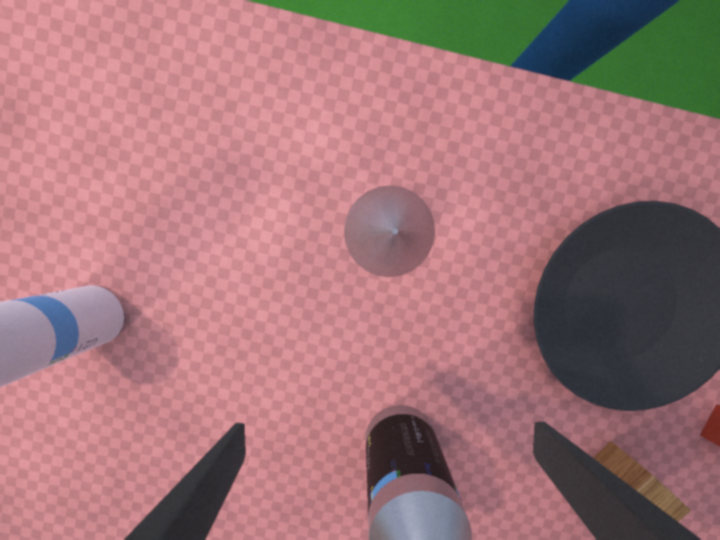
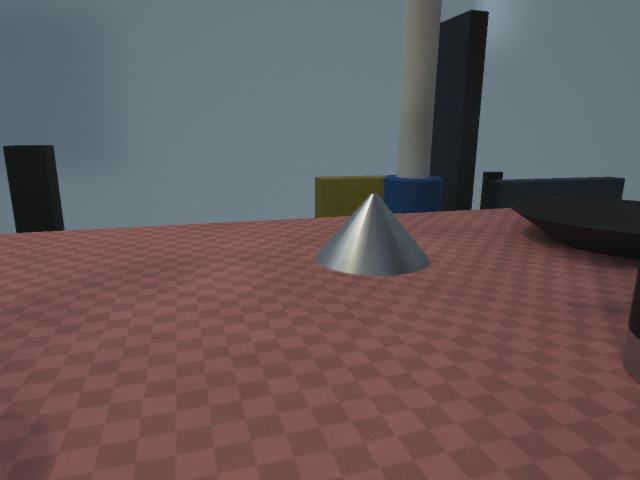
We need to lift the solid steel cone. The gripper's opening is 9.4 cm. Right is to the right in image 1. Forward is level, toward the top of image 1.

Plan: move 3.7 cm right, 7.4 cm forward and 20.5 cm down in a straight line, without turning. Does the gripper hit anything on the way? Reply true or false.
true
